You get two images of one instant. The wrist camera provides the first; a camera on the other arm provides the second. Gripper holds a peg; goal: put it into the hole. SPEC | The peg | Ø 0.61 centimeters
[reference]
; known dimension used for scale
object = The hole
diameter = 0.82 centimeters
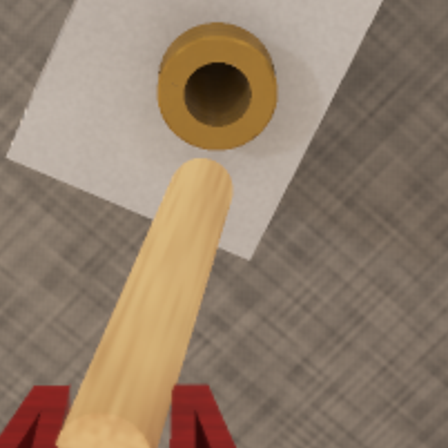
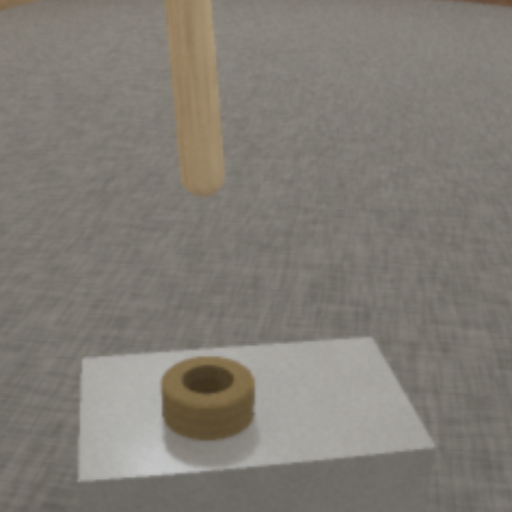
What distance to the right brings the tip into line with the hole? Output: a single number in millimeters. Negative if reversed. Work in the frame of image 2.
0.0

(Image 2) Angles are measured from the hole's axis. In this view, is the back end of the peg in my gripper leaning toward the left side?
Yes

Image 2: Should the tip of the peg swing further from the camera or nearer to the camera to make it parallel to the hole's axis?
Further

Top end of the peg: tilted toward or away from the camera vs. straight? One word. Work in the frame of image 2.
away

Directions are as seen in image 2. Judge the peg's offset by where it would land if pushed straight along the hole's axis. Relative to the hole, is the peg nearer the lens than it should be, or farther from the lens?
Farther

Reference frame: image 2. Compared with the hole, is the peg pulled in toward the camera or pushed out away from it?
Pushed out

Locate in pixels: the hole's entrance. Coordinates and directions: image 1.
(217, 94)

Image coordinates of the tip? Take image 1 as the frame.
(205, 178)

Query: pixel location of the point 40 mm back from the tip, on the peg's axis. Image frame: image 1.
(124, 399)

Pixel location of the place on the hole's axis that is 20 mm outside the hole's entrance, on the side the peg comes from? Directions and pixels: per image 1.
(220, 153)

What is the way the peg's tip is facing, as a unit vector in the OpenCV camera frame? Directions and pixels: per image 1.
[0.10, -0.23, 0.97]

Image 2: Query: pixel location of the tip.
(204, 195)

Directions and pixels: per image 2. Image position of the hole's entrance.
(207, 379)

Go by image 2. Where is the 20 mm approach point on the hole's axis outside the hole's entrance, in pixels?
(205, 261)

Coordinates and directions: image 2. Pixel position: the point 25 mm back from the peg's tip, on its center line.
(189, 17)

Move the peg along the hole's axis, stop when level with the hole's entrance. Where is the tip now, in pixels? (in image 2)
(207, 372)

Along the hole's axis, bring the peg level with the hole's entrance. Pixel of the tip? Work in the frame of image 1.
(204, 87)
